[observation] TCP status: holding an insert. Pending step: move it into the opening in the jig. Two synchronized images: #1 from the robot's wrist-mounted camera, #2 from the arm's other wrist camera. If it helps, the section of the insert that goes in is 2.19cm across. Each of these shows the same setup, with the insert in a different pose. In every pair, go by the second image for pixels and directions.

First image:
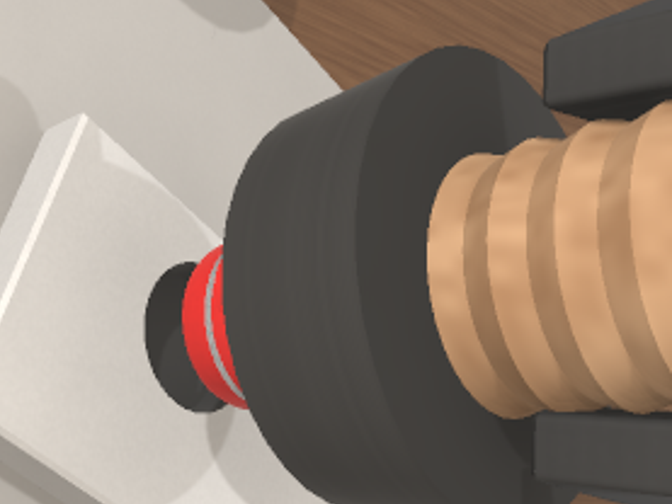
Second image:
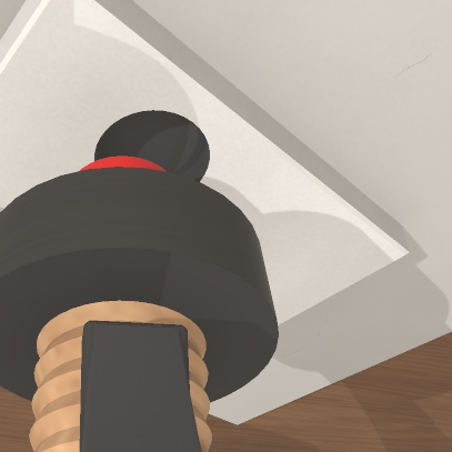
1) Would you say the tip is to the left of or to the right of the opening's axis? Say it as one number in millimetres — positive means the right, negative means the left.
-5.6
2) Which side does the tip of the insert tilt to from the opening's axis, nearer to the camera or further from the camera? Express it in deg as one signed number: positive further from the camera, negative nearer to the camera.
-0.3
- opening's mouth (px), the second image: (151, 160)

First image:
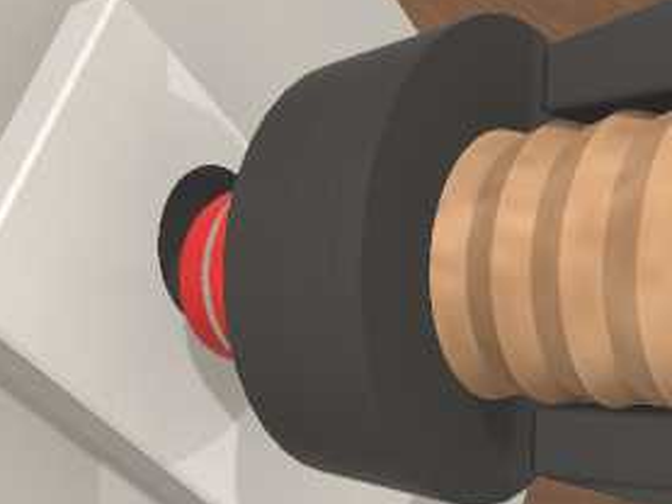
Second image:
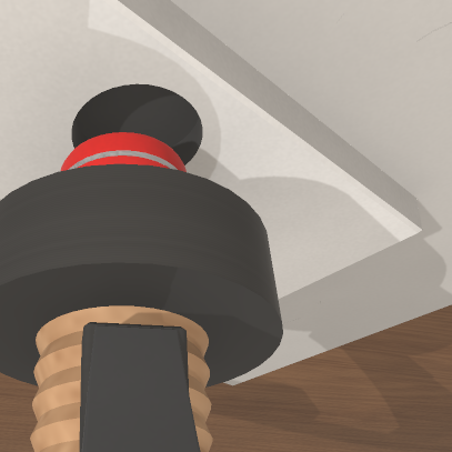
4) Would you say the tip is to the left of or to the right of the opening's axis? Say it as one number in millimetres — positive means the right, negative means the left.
-2.3
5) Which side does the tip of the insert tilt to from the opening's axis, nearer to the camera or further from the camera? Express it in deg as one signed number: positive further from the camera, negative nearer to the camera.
-1.2
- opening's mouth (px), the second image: (136, 137)

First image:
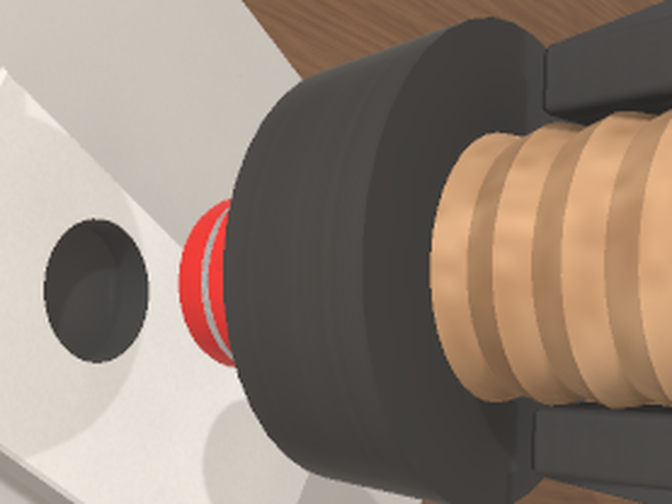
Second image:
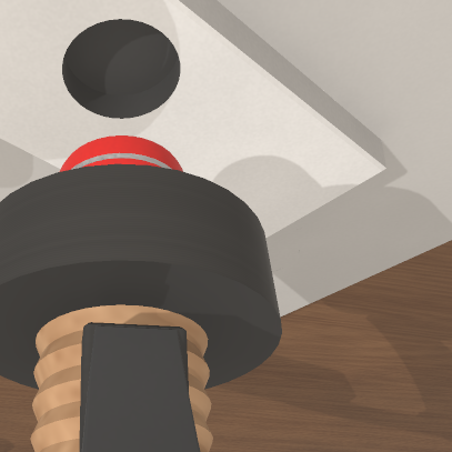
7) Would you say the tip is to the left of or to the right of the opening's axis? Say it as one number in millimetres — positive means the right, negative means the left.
0.0
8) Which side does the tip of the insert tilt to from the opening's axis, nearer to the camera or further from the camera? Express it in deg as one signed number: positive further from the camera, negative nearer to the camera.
0.0
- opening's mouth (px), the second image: (121, 73)

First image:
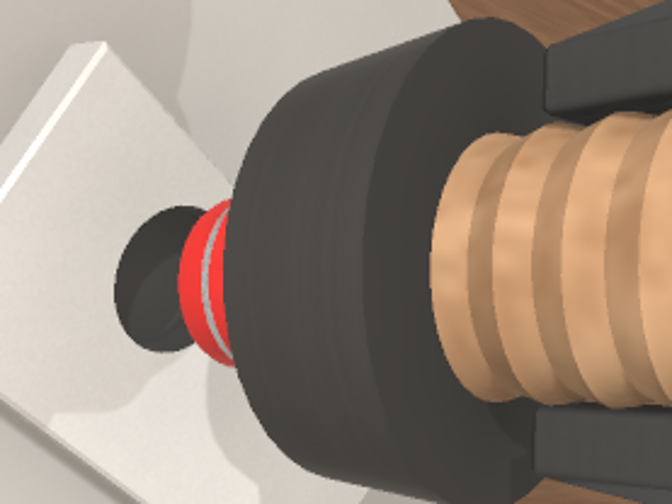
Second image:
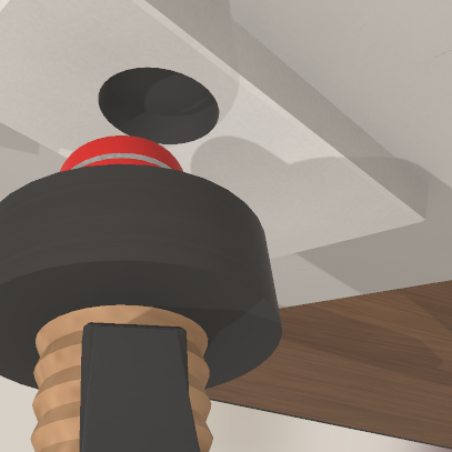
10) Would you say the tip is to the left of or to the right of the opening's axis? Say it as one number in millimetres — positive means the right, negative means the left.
-4.2
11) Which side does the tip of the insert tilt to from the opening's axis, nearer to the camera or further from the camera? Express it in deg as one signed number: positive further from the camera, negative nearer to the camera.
12.4
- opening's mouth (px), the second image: (158, 109)

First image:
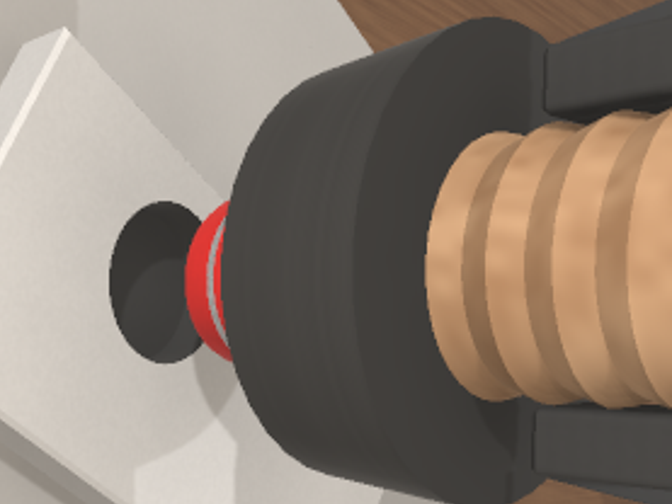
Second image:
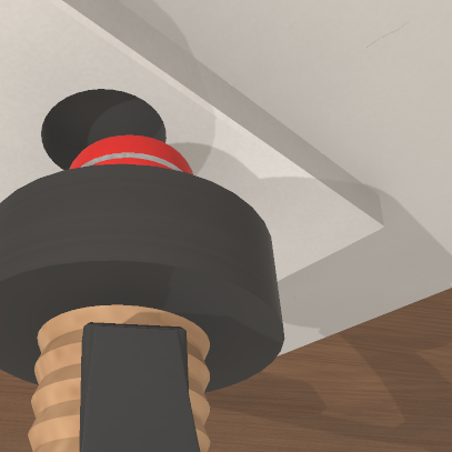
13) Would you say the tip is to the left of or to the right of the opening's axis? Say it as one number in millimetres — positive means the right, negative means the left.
4.8
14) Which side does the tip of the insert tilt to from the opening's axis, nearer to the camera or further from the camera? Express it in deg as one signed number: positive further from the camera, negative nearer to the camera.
-0.2
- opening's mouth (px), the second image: (103, 139)

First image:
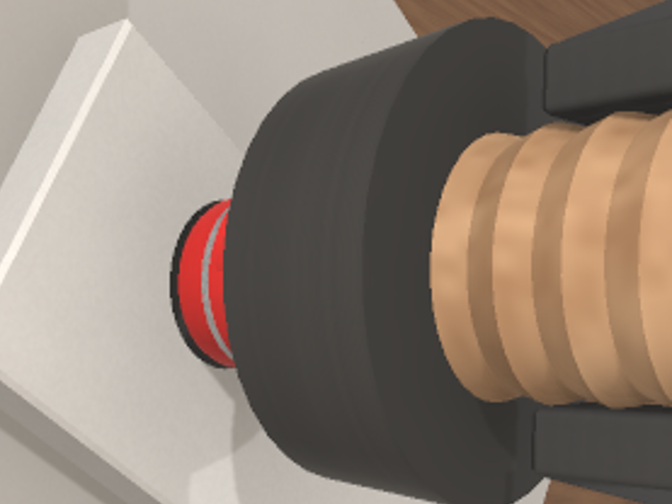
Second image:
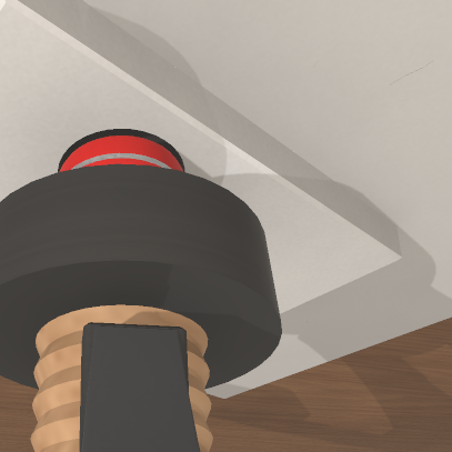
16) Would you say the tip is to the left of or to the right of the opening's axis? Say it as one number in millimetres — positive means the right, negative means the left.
0.0
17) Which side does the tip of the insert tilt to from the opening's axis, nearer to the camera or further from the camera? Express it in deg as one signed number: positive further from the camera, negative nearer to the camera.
-0.1
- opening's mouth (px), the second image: (121, 176)
